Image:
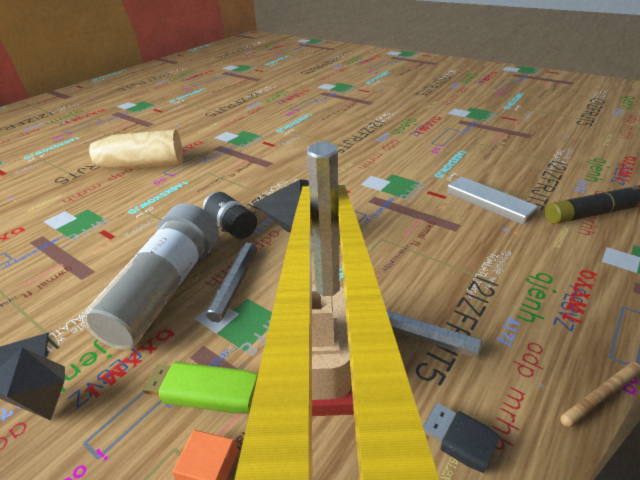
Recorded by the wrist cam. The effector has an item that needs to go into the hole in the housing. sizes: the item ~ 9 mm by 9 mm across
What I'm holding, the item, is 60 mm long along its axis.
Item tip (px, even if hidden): (327, 288)
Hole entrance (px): (315, 300)
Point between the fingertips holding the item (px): (324, 196)
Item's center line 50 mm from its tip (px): (323, 176)
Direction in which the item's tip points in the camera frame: [0.04, 0.77, 0.64]
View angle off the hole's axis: 44°

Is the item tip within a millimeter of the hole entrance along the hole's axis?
No
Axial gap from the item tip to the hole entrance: 6.4 mm
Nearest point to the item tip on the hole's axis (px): (314, 288)
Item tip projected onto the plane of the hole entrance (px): (328, 300)

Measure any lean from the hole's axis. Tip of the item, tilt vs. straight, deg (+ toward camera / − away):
-2°

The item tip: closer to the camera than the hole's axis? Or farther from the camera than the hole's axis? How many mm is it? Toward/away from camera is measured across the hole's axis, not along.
Closer, 0.5 mm

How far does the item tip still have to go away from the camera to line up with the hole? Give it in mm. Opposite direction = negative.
0.5
